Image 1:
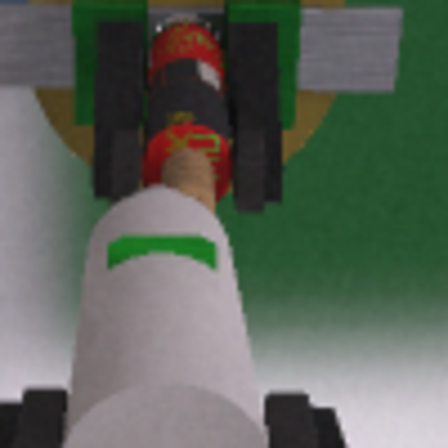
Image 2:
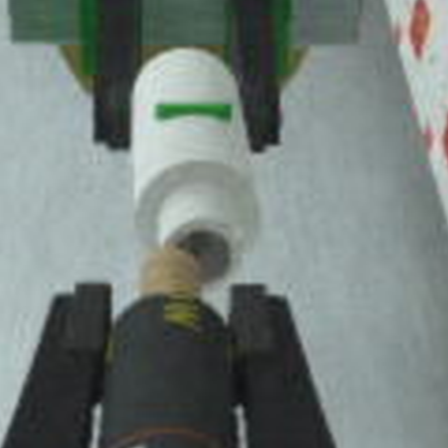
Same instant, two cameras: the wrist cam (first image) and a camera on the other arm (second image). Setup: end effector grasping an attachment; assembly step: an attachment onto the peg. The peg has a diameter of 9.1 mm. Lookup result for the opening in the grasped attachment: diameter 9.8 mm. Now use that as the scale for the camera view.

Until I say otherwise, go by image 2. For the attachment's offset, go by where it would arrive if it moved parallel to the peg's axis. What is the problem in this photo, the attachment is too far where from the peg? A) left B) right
B
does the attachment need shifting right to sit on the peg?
no
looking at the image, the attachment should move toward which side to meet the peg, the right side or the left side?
the left side
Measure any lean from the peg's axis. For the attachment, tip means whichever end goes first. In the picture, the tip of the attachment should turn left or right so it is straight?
left
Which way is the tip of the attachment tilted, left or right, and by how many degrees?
Right, 2 degrees
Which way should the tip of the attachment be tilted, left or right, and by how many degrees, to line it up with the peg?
Left, 2 degrees
